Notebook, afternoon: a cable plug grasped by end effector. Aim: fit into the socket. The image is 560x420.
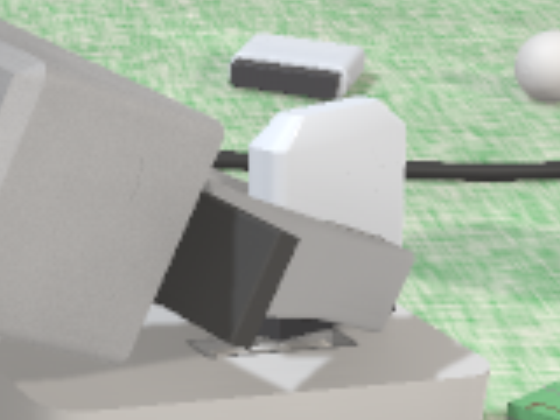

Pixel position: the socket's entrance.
[271, 343]

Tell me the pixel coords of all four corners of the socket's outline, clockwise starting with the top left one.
[190, 342], [332, 330], [352, 343], [208, 356]

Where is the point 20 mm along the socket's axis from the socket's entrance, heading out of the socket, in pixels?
[283, 252]

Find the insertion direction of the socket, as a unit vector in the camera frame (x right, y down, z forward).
[-0.04, 0.94, 0.35]

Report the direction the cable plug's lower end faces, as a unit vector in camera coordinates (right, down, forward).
[0.05, 0.96, 0.28]

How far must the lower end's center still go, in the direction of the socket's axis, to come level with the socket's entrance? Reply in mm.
4 mm

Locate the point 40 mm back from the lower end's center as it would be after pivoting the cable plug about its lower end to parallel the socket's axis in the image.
[349, 138]

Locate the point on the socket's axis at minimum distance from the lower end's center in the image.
[273, 327]

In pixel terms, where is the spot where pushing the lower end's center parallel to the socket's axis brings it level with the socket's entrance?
[322, 339]

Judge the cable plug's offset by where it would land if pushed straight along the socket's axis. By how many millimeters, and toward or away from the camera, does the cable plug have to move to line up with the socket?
6 mm toward the camera.

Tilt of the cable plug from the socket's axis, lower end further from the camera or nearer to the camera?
Nearer

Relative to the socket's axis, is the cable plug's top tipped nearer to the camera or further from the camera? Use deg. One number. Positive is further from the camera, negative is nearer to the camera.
3

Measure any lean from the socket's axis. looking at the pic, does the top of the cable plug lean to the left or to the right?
left

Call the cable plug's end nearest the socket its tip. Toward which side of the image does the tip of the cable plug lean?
Right

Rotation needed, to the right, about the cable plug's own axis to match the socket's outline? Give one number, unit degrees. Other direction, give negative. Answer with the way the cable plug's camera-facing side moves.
-14
